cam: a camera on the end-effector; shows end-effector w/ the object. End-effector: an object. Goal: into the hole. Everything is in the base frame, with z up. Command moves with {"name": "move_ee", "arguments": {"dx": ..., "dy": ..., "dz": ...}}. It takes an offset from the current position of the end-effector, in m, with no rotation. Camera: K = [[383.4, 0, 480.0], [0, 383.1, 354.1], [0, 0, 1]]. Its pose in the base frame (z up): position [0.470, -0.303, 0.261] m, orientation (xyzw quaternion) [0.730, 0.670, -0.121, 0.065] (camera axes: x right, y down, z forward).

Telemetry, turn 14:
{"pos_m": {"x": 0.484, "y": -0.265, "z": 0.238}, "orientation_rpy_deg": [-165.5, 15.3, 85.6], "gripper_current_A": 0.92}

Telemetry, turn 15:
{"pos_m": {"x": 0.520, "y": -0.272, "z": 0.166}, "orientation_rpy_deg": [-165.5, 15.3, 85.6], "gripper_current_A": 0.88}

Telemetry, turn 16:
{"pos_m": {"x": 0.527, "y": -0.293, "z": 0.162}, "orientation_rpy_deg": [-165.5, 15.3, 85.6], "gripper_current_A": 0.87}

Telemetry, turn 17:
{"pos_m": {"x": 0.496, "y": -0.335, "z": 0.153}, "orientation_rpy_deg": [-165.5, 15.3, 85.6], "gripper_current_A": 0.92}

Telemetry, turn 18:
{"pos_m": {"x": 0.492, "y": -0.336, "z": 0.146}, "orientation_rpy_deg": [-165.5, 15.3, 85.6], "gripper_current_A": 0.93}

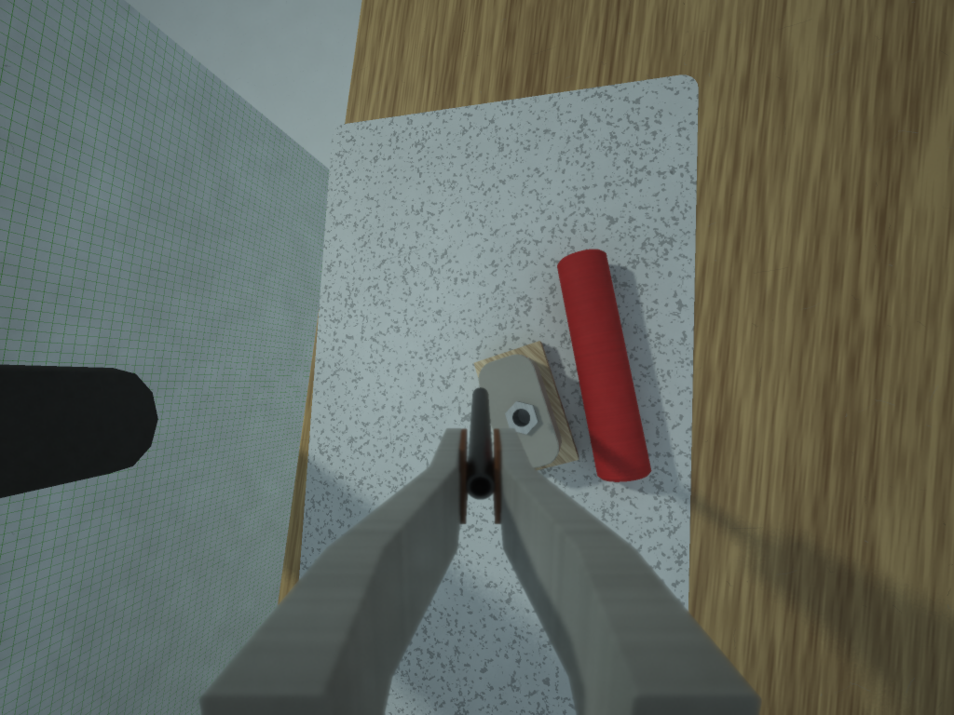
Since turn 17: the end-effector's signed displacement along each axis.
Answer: {"x": -0.004, "y": -0.001, "z": -0.007}

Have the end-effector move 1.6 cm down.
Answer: {"name": "move_ee", "arguments": {"dx": 0.000, "dy": 0.000, "dz": -0.016}}

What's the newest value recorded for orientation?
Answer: [-165.5, 15.3, 85.6]
